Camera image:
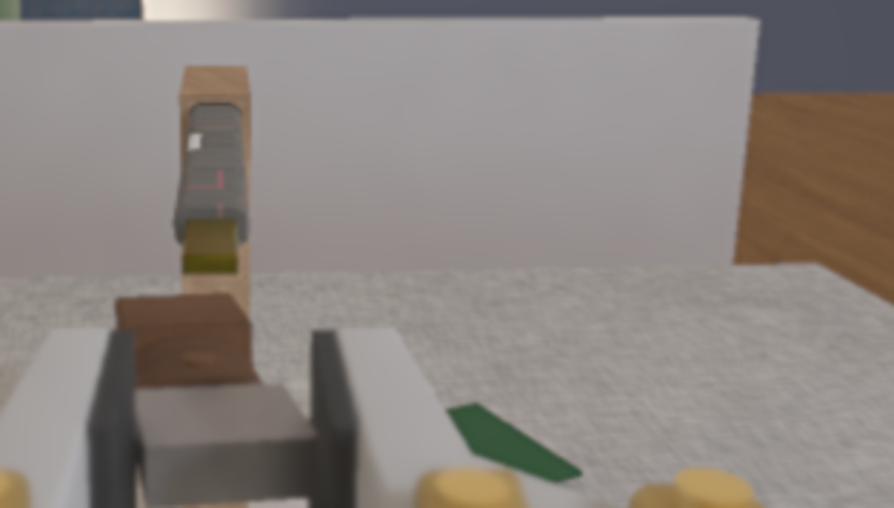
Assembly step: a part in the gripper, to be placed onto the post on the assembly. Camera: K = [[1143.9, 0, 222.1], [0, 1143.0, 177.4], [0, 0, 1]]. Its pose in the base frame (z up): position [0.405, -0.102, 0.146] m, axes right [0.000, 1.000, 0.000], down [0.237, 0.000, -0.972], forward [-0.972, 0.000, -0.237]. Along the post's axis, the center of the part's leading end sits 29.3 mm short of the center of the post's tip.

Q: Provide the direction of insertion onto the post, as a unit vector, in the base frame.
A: [-1.00, 0.00, 0.00]
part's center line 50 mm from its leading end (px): [231, 467]
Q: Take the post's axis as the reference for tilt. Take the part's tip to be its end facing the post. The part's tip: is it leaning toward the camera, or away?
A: away
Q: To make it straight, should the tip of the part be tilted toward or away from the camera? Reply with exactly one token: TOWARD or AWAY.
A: TOWARD
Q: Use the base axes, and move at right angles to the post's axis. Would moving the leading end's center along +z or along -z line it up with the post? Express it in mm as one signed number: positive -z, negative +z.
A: 0.6
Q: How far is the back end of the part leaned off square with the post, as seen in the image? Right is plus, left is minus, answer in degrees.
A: 7°
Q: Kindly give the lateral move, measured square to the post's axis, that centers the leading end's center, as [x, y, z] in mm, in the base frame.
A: [0.0, 4.3, -0.6]
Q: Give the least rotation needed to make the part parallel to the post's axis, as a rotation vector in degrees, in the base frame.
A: [0, 8, -8]
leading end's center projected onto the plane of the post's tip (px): [182, 262]
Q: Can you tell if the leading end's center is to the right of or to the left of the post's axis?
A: left
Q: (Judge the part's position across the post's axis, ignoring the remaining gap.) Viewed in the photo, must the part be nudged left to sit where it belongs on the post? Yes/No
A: No
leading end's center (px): [174, 332]
